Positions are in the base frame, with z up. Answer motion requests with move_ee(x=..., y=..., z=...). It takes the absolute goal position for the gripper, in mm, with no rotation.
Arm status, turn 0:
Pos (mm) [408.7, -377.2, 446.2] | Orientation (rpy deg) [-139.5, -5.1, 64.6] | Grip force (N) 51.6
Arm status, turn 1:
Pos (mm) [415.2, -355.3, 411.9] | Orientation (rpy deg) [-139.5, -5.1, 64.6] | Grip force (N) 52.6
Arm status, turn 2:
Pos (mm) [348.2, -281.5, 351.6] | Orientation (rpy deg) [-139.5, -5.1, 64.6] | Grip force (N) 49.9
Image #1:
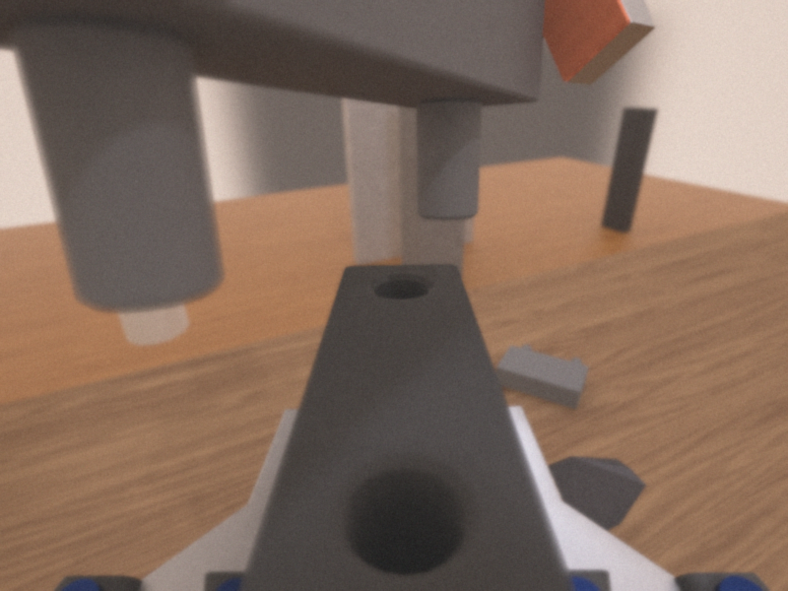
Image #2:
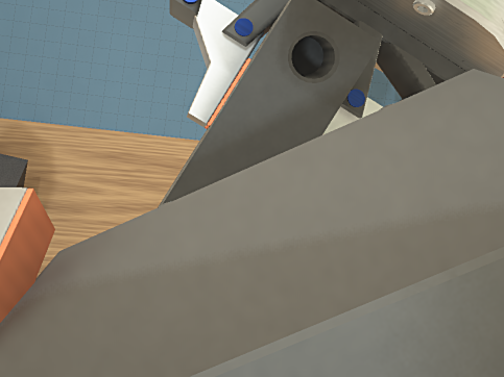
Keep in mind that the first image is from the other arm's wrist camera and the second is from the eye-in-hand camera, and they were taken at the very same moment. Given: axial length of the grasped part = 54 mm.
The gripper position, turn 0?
[408.7, -377.2, 446.2]
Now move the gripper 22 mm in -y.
move_ee(x=348.2, y=-303.5, z=351.6)
